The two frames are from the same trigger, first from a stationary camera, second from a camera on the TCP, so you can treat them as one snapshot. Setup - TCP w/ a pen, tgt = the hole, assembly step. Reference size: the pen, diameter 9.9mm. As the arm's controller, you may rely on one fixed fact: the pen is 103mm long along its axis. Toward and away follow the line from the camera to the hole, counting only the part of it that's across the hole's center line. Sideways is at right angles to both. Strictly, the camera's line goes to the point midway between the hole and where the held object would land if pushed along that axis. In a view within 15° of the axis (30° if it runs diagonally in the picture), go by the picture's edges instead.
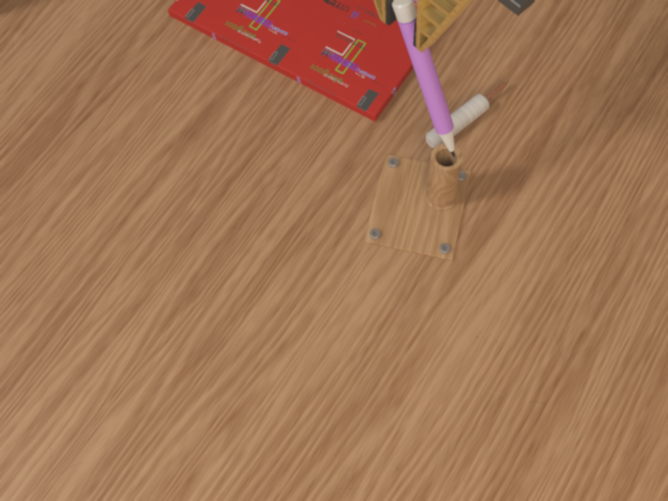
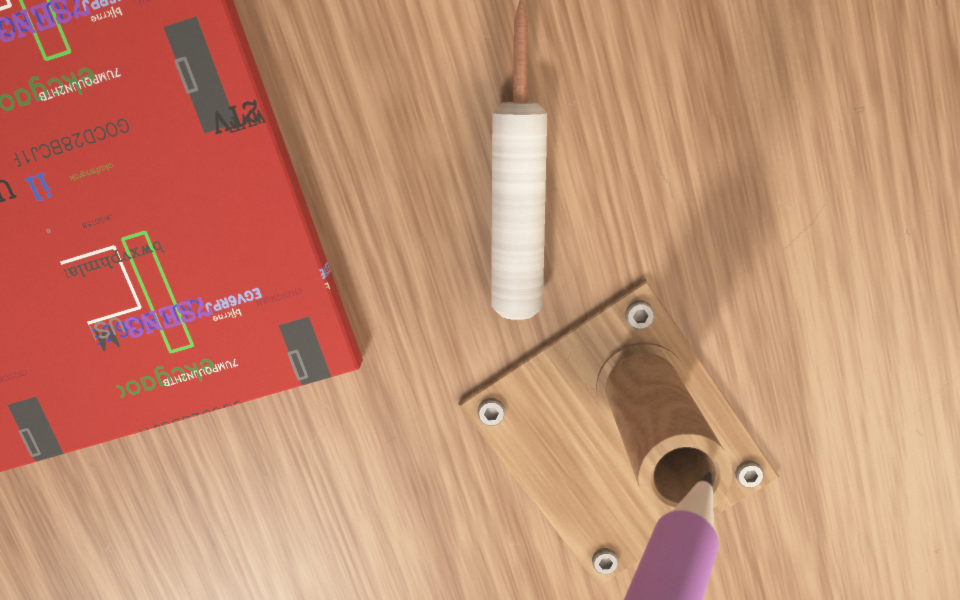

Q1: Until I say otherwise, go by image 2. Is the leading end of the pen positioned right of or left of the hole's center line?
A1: right
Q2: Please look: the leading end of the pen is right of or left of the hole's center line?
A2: right
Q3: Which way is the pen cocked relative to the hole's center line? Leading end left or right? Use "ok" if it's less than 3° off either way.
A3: right
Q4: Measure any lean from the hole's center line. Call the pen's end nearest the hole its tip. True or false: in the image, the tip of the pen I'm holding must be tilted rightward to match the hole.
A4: False
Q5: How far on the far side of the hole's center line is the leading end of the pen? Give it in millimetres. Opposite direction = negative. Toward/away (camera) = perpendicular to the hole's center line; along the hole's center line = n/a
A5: 0.0
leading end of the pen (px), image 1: x=454, y=156
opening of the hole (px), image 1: x=446, y=156
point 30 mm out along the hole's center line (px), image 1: x=451, y=127
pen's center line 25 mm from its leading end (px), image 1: x=442, y=122
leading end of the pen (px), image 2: x=709, y=474
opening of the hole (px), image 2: x=685, y=477
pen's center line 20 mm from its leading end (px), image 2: x=687, y=534
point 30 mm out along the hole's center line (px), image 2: x=731, y=574
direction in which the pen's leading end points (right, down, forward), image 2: [0.40, -0.29, 0.87]
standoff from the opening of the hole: 2.5 mm
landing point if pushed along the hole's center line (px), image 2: x=705, y=467
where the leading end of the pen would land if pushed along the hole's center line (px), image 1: x=453, y=159
